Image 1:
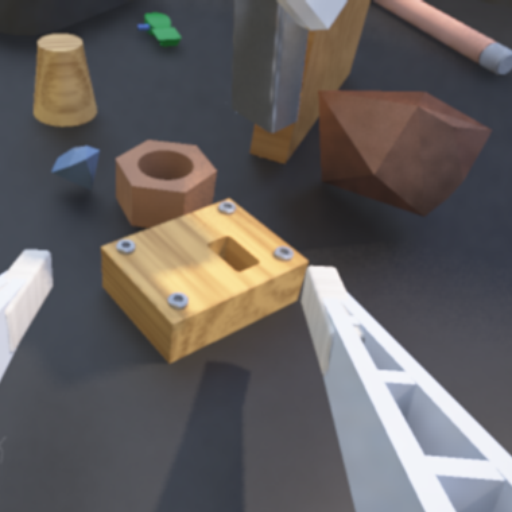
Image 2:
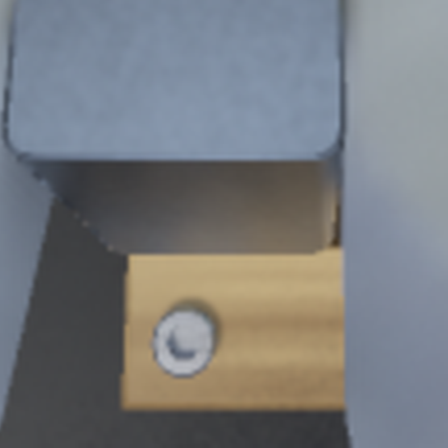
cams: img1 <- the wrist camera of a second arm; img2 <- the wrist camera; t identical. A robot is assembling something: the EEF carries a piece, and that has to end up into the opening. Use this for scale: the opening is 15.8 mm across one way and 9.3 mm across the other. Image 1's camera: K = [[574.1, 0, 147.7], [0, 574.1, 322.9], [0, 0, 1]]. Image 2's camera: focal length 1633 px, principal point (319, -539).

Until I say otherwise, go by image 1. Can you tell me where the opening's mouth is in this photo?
(233, 253)
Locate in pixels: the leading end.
(263, 114)
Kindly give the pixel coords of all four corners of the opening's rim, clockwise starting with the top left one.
(205, 244), (228, 234), (262, 262), (237, 273)
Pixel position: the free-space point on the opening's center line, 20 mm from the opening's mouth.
(243, 197)
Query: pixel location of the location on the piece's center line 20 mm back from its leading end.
(269, 29)
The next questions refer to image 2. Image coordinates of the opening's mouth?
(284, 192)
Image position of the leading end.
(220, 182)
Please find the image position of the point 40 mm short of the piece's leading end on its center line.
(180, 66)
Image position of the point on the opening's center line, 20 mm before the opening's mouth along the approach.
(280, 198)
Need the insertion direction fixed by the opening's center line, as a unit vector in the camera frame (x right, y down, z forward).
[0.00, 0.39, 0.92]
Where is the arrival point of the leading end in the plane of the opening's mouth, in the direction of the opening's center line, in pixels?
(246, 173)
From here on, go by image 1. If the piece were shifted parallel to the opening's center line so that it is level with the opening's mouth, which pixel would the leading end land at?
(236, 261)
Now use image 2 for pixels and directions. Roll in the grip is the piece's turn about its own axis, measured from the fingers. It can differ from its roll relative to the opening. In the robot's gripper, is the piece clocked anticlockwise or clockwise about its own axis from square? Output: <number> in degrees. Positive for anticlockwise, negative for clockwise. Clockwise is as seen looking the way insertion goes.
0
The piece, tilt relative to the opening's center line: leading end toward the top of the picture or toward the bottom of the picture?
Down
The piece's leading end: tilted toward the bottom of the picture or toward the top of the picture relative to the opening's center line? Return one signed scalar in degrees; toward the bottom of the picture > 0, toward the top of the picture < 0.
8
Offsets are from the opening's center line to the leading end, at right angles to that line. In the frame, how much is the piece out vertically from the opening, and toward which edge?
1.7 mm, toward the top edge
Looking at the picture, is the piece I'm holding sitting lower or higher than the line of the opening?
higher
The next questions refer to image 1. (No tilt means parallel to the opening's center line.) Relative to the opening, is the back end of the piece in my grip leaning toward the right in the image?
No
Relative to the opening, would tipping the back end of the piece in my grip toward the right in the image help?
Yes
